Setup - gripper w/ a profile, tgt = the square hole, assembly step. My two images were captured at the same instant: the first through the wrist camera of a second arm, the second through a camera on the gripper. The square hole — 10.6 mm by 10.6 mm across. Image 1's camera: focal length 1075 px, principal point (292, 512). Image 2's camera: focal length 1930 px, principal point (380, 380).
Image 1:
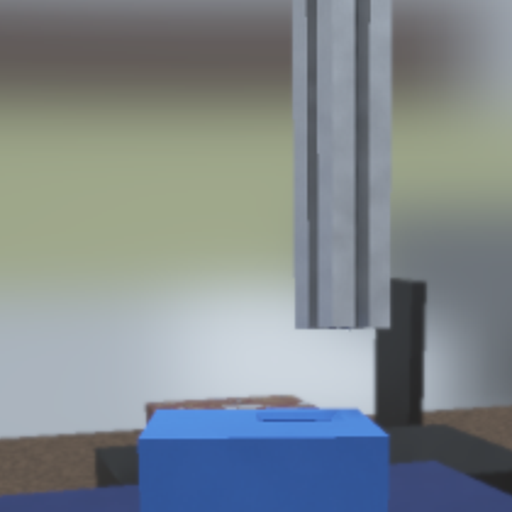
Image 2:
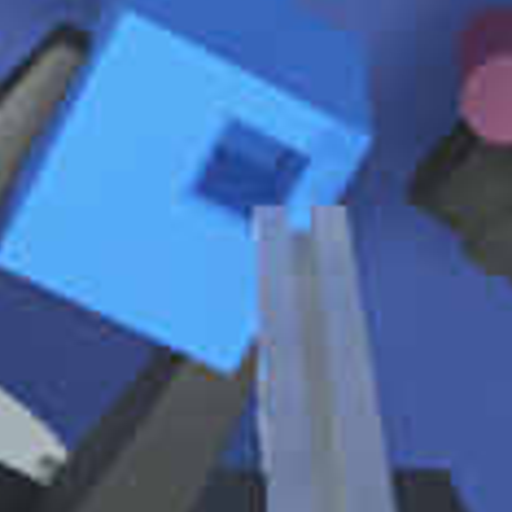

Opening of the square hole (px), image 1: (299, 416)
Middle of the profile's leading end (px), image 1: (341, 328)
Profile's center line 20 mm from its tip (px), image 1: (341, 187)
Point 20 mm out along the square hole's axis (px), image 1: (298, 278)
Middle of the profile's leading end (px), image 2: (299, 247)
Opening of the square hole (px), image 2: (251, 178)
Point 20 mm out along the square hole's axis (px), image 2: (248, 250)
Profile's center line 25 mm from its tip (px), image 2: (308, 339)
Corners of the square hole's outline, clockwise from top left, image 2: (232, 120), (312, 162), (269, 235), (190, 195)
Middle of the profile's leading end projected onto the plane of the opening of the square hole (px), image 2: (298, 202)
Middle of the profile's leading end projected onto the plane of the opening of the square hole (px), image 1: (341, 415)
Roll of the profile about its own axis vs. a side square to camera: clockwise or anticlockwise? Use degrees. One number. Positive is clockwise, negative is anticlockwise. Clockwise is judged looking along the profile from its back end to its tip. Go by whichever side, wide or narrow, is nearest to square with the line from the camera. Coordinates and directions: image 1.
-34.8
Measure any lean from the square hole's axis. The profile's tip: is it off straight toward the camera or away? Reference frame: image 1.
Toward, by 3.4°.
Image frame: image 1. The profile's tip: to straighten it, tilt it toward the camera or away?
Away, by 3.4°.
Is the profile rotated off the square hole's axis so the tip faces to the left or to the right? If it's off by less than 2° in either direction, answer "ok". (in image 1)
ok
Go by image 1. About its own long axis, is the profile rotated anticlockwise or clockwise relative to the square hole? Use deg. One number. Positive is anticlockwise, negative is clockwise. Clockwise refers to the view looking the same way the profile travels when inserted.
29.0
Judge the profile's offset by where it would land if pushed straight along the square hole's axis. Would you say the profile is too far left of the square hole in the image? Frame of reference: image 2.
No
